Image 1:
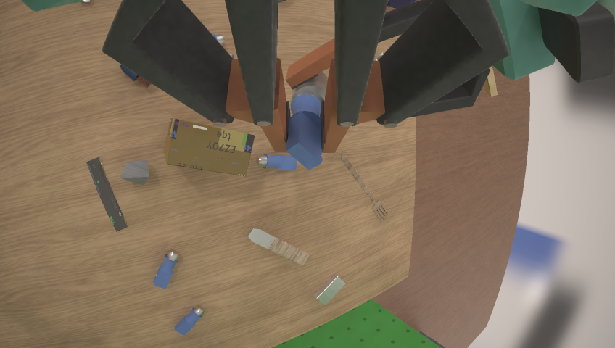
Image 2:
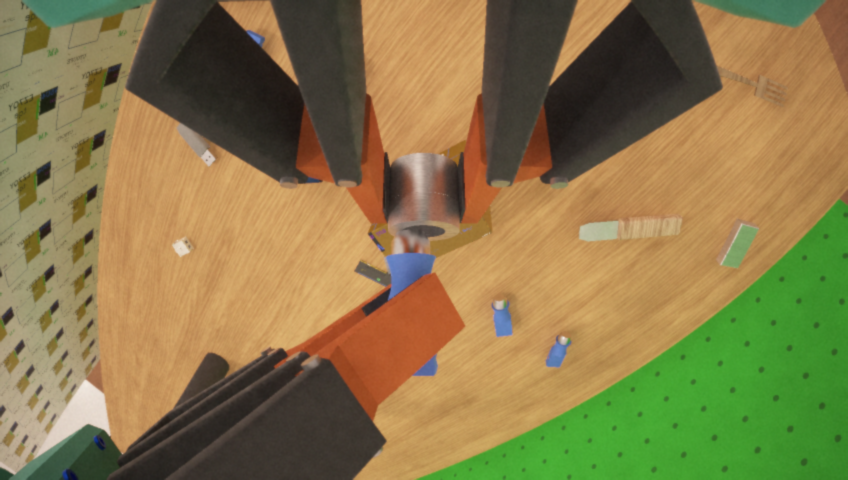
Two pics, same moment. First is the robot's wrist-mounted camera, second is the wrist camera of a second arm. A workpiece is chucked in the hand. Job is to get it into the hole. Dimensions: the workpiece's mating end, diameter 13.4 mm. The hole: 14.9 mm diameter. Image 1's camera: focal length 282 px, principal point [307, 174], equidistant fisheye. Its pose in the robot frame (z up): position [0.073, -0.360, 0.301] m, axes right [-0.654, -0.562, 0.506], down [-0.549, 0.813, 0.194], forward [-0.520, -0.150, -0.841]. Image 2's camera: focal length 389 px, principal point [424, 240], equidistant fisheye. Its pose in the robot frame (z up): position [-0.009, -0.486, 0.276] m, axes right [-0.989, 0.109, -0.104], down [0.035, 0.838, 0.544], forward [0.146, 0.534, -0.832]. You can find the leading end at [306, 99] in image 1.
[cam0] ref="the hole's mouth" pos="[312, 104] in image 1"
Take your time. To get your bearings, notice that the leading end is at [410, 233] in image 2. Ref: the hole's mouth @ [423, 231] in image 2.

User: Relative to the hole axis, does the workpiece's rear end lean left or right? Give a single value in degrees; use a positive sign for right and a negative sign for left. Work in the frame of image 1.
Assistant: -1

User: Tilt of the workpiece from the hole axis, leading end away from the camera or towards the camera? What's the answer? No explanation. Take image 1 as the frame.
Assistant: towards

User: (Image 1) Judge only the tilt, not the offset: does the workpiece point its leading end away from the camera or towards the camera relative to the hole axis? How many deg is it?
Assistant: towards, 2°

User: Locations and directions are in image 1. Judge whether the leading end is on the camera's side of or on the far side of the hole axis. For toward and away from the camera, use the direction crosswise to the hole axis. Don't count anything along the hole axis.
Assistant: camera's side
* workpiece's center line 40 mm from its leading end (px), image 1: [304, 145]
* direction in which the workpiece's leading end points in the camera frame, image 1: [0.02, -0.72, 0.70]
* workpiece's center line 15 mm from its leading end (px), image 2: [411, 276]
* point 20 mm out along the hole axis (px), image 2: [423, 289]
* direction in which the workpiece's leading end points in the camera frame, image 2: [-0.02, -0.97, 0.22]
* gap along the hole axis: 0.04 cm
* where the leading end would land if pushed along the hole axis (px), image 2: [410, 232]
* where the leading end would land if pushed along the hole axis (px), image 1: [306, 99]

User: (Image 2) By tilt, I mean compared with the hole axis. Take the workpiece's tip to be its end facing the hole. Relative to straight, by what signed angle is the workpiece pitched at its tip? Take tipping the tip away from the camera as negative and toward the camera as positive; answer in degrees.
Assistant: +2°

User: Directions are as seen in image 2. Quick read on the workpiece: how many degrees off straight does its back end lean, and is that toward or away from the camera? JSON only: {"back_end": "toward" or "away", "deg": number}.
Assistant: {"back_end": "away", "deg": 2}
